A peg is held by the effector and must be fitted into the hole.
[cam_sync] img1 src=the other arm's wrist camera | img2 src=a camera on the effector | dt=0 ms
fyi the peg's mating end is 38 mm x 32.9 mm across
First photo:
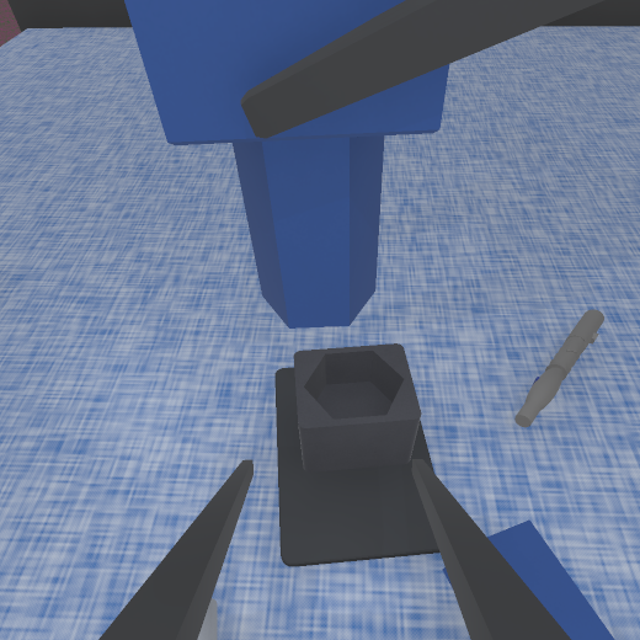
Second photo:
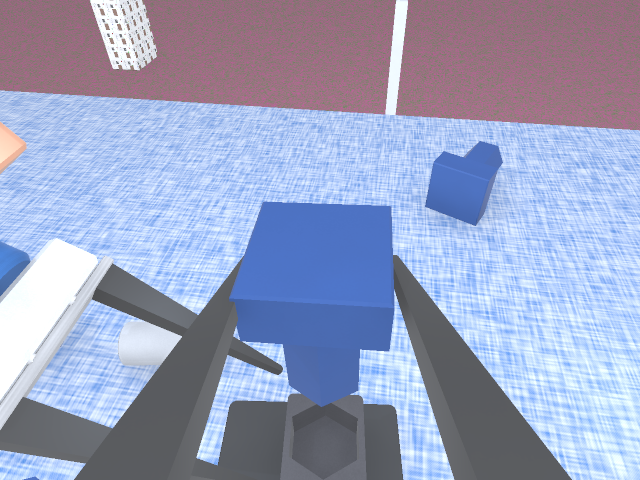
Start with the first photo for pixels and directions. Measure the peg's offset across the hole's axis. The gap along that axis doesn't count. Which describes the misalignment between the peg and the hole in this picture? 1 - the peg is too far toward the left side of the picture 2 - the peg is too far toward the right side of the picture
1
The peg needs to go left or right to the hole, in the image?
Right
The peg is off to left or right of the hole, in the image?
Left
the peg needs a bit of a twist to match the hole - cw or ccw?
ccw
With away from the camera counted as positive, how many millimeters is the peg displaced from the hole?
-1.0 mm
